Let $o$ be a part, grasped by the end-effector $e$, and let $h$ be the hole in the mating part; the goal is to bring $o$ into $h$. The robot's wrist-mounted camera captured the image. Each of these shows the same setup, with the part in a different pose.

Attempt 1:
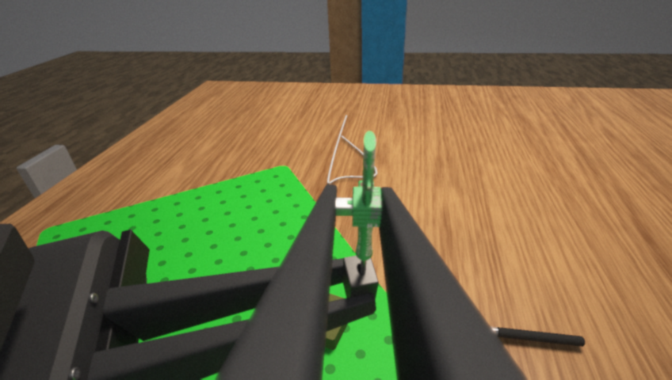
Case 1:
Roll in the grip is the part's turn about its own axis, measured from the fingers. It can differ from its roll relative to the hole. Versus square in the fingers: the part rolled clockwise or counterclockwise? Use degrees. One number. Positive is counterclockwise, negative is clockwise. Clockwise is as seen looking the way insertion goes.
0

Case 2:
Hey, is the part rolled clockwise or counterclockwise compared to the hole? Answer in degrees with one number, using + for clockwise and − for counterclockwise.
14
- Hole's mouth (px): x=360, y=269
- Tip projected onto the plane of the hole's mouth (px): x=363, y=271

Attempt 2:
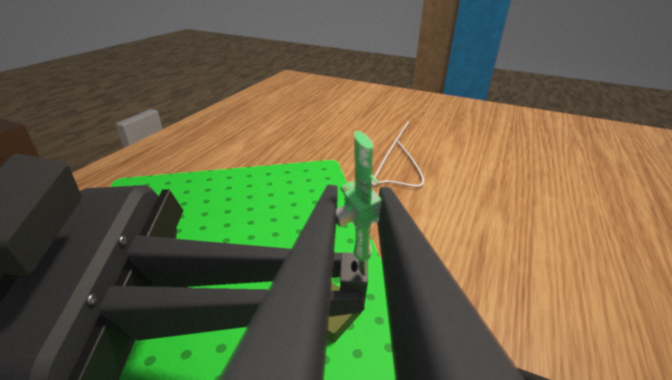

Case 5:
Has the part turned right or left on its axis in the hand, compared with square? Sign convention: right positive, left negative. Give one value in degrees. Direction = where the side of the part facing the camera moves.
31

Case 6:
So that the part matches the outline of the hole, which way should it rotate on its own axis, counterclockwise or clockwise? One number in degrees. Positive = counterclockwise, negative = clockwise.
-31
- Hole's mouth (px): x=354, y=266
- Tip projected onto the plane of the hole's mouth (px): x=362, y=274

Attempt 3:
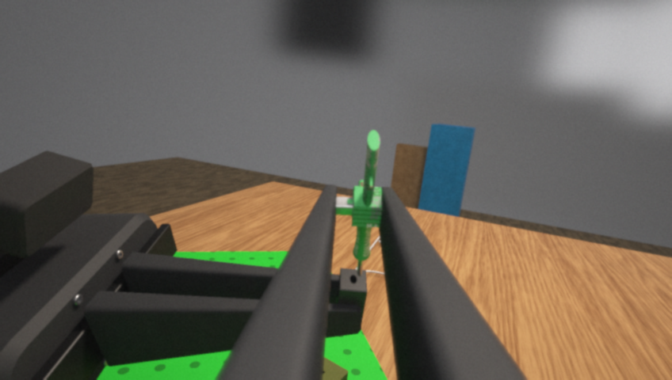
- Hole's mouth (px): x=353, y=279
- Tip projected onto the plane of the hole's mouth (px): x=356, y=287

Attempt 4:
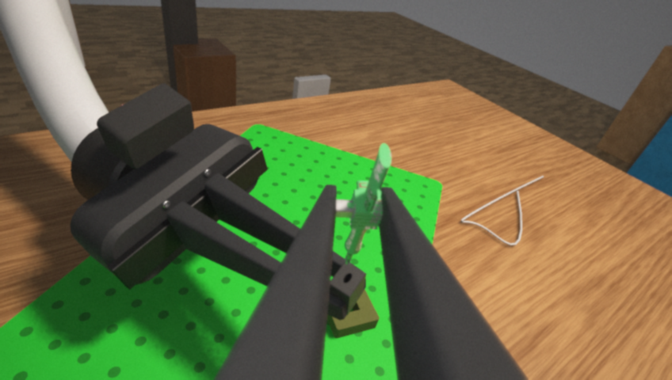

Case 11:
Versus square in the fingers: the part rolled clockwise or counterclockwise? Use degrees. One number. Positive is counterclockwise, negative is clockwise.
4

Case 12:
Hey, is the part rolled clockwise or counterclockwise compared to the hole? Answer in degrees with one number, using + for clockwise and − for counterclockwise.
-36
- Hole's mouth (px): x=347, y=278
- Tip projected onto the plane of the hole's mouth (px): x=345, y=279

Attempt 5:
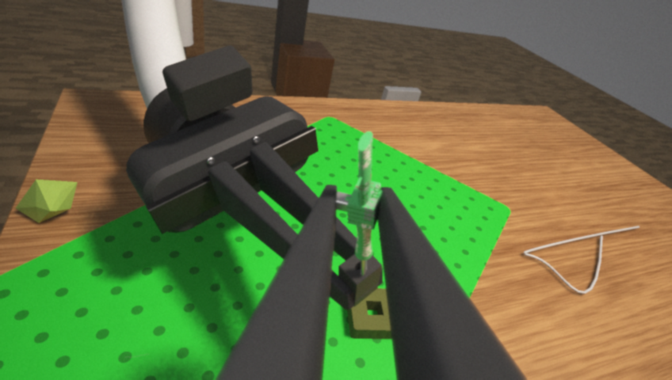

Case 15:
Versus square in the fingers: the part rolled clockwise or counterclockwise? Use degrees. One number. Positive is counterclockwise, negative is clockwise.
-17

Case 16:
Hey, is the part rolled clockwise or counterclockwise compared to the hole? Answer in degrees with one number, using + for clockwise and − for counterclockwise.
-31
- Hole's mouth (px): x=360, y=265
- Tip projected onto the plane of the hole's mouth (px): x=363, y=272

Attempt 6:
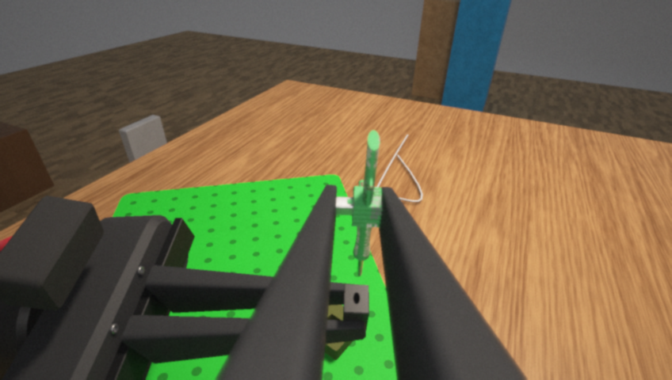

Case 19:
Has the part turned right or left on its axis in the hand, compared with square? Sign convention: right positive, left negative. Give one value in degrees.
0

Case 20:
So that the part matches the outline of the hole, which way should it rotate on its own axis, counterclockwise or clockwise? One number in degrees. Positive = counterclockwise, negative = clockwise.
0
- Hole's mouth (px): x=356, y=298
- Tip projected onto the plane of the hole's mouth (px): x=356, y=298

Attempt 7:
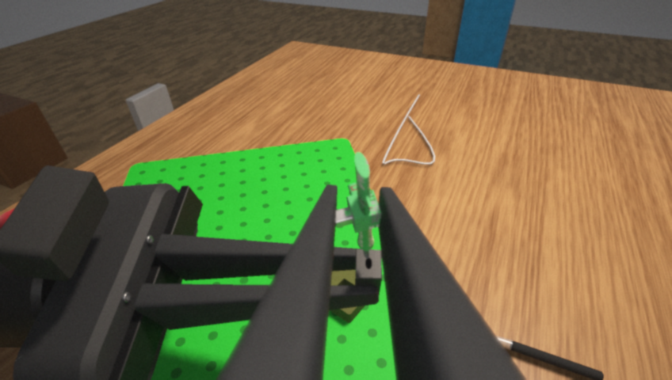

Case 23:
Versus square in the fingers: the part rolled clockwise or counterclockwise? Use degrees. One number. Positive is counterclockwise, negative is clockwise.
17

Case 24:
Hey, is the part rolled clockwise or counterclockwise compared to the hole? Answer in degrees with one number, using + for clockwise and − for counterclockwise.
-17
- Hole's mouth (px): x=368, y=263
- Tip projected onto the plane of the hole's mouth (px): x=365, y=263

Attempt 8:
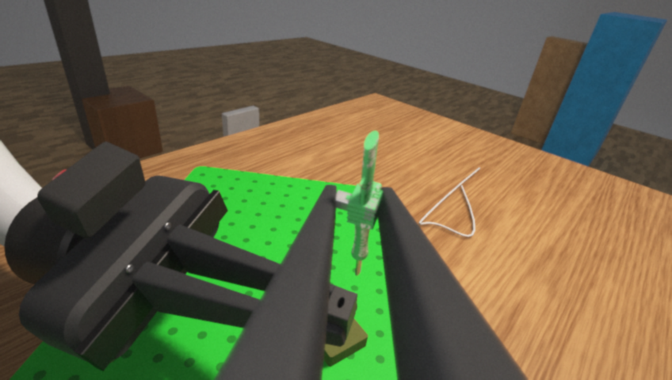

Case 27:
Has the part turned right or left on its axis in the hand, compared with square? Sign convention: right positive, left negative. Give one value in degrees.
-18

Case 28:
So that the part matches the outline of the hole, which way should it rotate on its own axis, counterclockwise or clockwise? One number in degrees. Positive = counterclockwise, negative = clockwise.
0
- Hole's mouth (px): x=340, y=302
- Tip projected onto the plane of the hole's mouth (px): x=355, y=299
